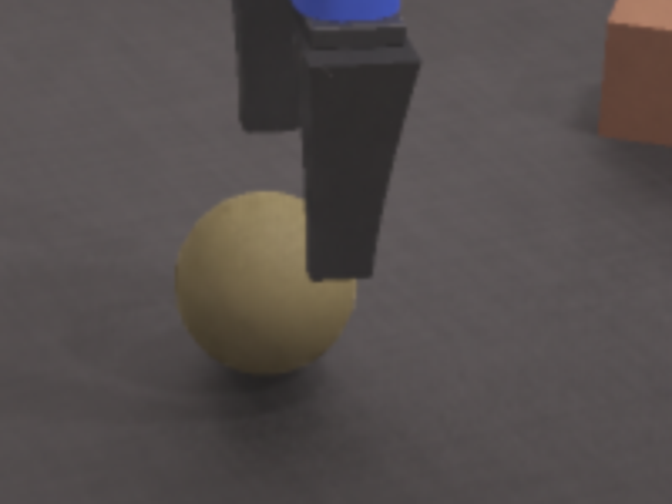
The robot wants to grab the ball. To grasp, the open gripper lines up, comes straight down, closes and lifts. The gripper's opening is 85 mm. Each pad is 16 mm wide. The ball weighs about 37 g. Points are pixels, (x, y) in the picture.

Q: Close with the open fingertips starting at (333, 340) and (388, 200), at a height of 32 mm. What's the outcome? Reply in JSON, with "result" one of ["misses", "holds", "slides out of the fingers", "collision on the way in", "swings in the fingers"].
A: {"result": "slides out of the fingers"}
